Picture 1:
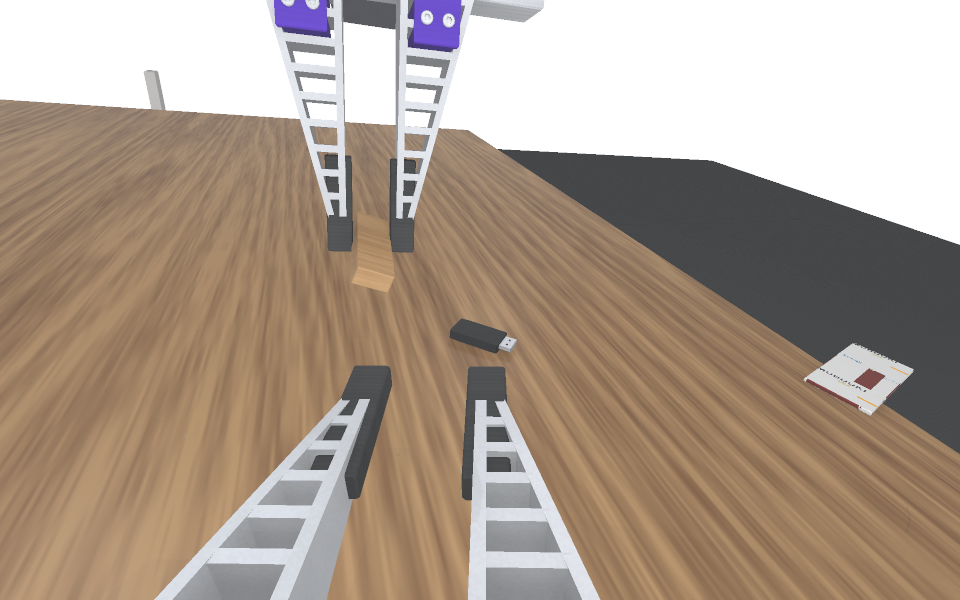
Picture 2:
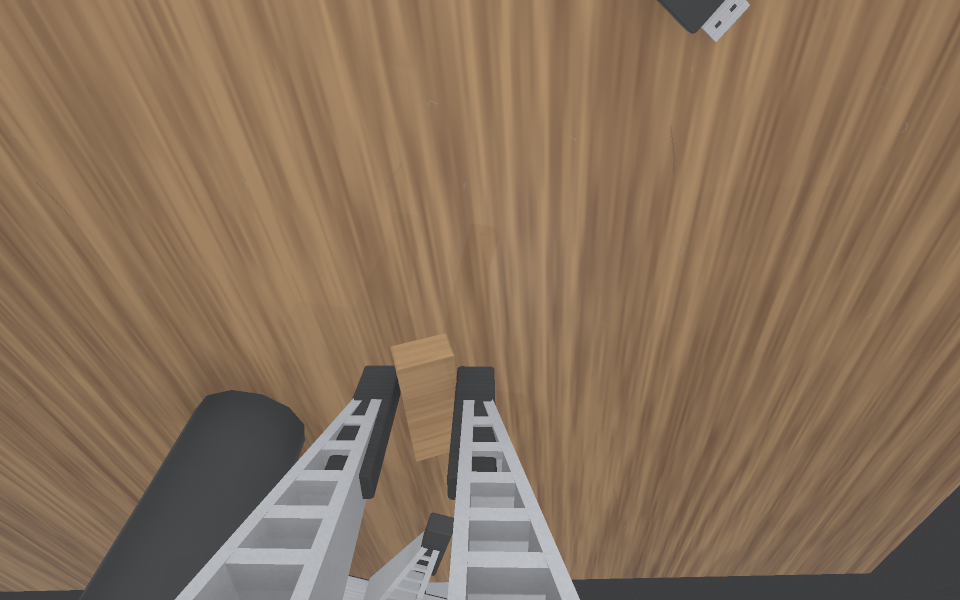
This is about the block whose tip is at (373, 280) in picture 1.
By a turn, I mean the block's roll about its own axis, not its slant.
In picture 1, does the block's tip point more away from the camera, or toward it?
Toward
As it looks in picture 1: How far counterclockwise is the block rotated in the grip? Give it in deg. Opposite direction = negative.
-19
